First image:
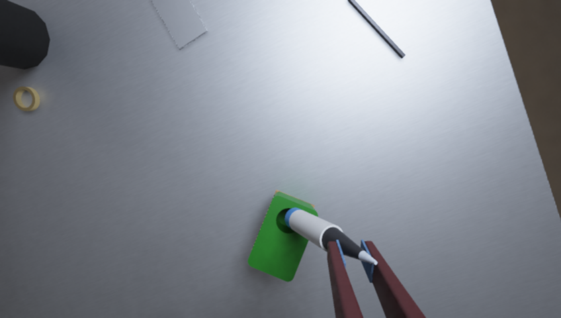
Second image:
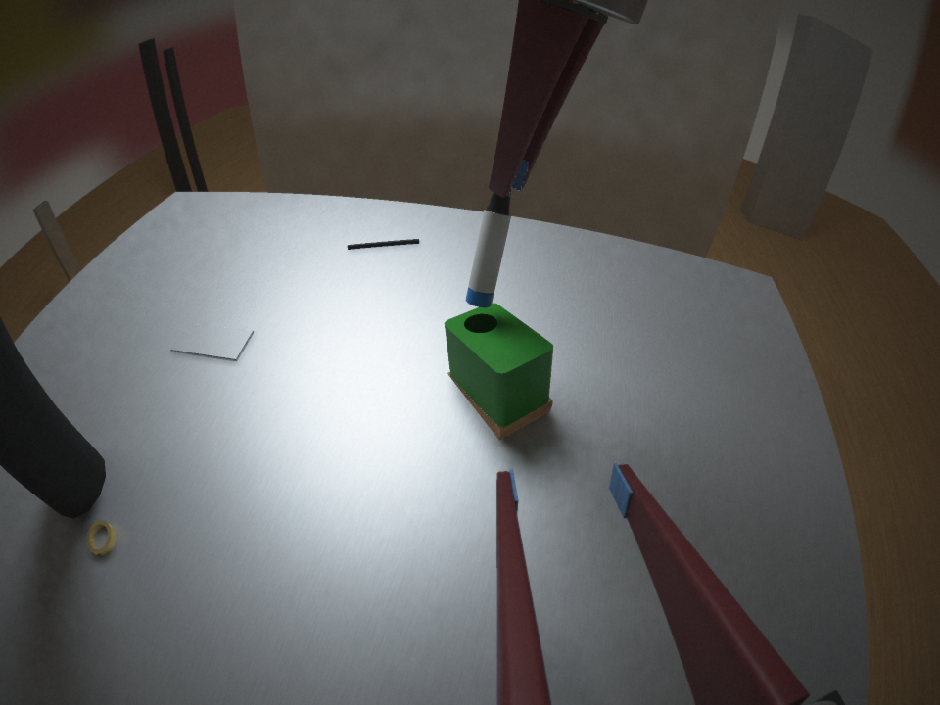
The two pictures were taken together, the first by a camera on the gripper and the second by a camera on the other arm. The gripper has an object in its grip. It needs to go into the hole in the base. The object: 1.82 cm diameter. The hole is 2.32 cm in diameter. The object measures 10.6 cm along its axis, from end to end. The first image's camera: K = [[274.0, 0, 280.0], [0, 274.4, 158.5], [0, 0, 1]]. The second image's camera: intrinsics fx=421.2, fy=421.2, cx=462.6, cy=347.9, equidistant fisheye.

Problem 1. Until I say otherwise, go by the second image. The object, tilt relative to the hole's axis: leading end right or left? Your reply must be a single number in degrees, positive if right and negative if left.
-15.0
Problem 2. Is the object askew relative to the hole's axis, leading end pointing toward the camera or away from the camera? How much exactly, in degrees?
16.1° toward
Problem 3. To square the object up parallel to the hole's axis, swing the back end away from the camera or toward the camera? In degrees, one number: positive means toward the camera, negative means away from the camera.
16.1
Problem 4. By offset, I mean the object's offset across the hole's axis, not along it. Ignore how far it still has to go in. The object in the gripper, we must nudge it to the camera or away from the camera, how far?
To the camera, 6.6 mm.
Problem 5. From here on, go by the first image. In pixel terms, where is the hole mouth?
(288, 220)
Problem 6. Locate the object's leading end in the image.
(294, 217)
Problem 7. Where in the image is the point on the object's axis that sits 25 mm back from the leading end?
(306, 224)
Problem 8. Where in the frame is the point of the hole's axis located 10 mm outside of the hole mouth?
(288, 222)
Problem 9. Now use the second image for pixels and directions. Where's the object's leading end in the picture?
(478, 303)
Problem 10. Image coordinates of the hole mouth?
(480, 323)
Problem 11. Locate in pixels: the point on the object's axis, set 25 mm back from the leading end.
(485, 268)
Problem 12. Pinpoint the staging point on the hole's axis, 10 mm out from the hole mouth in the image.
(480, 311)
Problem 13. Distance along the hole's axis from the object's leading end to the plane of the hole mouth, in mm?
11.8 mm
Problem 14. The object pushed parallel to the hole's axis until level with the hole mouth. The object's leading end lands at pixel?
(479, 318)
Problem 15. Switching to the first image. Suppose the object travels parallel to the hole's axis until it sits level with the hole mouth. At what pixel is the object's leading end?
(293, 215)
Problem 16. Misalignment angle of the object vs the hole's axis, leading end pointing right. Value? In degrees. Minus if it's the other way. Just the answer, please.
-21.6
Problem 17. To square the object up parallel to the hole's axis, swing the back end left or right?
left
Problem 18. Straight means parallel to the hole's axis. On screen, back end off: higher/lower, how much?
Lower, 3.0°
